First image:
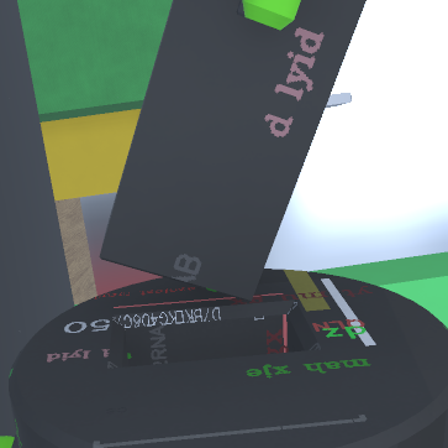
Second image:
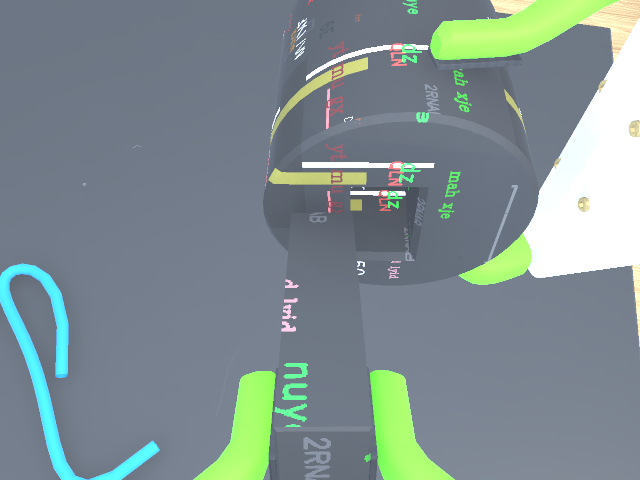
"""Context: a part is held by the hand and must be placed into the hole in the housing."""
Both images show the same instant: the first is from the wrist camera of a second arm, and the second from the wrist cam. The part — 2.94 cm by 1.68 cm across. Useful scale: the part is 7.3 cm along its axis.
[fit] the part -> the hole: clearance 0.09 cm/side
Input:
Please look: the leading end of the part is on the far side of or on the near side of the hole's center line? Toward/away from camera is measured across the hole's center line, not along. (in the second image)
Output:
far side

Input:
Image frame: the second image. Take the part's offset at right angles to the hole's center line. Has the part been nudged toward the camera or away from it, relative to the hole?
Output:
Away from it

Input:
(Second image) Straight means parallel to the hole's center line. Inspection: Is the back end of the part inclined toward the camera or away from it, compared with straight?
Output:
The back end is inclined 21° toward the camera.

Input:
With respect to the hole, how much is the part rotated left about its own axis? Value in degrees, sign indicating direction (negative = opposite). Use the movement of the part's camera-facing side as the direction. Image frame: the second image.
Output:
-1

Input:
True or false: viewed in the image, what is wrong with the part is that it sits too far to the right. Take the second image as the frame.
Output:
False

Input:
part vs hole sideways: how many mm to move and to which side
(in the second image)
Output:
17.3 mm, right

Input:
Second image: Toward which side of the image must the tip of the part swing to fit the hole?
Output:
Right

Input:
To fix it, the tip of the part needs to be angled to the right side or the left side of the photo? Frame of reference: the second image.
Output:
It needs to be angled to the right side.

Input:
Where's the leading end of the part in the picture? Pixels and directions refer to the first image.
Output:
[175, 265]

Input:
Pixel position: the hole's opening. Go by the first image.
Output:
[210, 331]

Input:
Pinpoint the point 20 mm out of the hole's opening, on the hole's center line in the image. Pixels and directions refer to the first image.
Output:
[203, 221]

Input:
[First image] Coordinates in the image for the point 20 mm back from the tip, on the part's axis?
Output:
[207, 169]

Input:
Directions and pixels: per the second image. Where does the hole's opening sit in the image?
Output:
[382, 227]

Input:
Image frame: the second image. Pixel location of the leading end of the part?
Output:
[322, 255]

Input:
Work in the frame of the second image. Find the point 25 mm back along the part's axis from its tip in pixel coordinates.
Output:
[322, 311]

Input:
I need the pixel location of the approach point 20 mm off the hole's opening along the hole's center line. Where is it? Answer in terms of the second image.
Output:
[384, 286]

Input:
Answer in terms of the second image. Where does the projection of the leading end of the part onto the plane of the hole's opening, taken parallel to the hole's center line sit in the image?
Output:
[322, 236]

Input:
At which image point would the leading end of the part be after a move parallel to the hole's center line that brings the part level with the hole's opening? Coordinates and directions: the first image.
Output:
[178, 298]
